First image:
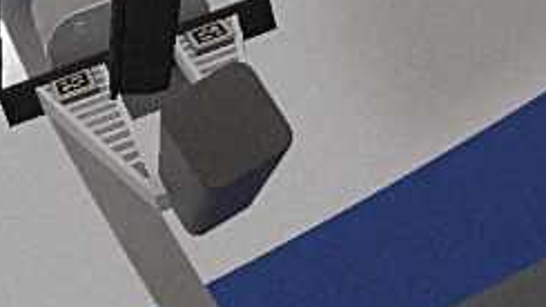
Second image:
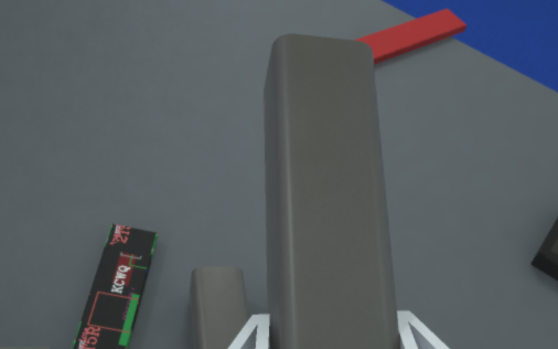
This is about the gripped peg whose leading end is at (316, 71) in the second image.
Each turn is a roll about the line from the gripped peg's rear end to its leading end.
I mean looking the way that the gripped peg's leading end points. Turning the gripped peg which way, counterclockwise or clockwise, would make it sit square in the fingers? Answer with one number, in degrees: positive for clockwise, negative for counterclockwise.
-10
